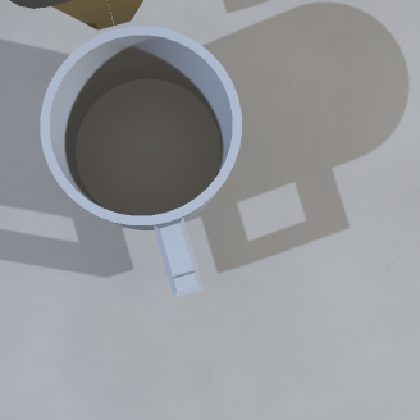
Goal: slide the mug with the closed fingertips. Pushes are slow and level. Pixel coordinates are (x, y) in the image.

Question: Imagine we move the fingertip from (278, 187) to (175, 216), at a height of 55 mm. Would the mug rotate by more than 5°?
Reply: Yes
